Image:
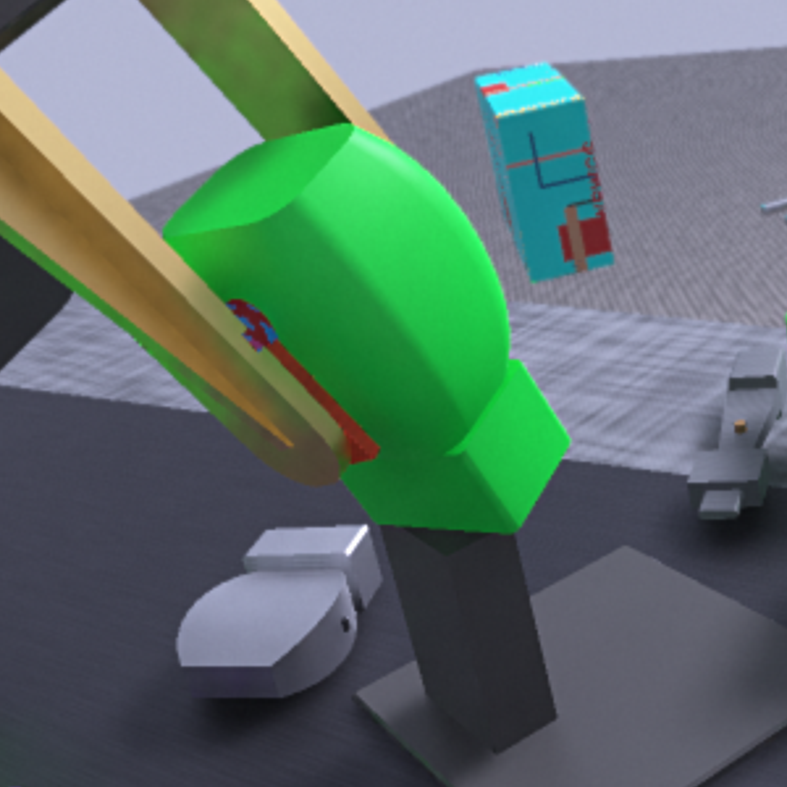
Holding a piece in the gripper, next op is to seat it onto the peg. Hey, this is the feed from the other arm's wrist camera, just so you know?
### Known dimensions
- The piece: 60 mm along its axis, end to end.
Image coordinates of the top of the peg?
(441, 516)
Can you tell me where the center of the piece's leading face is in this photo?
(471, 482)
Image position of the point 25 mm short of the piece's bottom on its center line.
(390, 369)
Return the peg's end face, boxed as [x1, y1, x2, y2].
[375, 480, 512, 556]
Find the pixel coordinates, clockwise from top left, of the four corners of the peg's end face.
(375, 510), (437, 480), (512, 522), (446, 556)
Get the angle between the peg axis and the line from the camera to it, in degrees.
63
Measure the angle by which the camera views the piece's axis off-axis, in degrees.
56
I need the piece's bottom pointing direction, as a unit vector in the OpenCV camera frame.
[0.47, 0.73, 0.49]
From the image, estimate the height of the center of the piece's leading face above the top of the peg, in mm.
5
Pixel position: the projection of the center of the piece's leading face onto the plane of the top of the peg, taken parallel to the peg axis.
(477, 509)
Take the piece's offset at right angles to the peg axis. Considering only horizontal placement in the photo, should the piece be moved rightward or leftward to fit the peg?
It should be moved leftward.
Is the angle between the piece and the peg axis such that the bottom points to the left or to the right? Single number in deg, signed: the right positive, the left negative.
+18
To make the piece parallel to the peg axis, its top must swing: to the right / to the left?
right
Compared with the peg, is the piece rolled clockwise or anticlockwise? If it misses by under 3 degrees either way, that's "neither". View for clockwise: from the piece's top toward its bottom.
anticlockwise
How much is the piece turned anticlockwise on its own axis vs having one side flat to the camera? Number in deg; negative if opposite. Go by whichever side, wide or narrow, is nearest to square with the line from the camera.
+35
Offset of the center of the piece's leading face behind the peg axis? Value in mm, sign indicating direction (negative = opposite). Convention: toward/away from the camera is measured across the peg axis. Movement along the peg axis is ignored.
-1
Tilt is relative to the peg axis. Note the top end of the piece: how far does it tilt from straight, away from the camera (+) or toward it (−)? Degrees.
-9°
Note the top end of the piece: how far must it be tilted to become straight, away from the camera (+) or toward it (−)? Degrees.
9°
